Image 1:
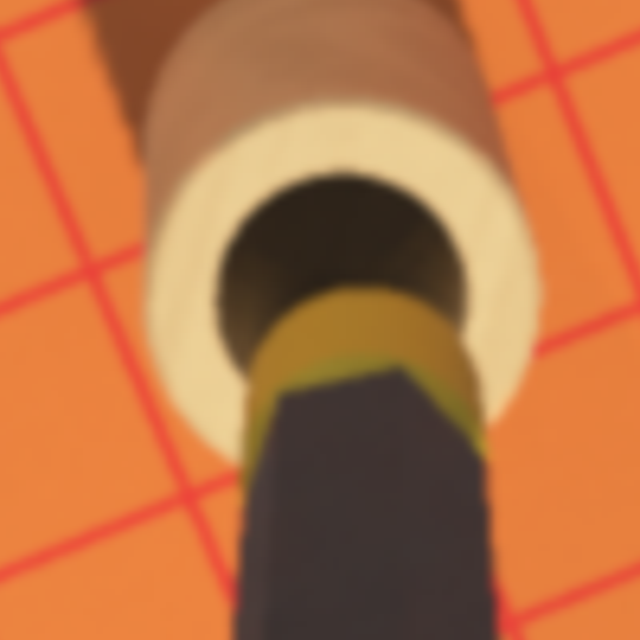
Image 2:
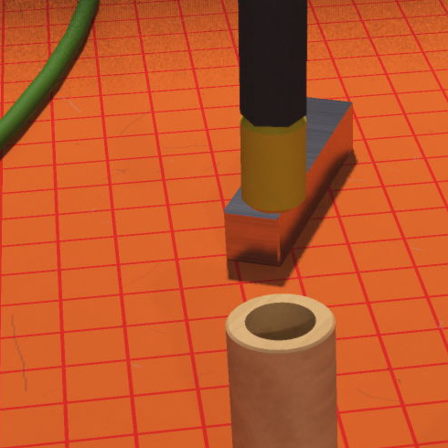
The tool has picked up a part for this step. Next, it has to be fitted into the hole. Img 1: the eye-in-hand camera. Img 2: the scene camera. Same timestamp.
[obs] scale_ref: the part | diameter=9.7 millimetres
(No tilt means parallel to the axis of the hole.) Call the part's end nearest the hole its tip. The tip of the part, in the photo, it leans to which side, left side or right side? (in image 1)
right
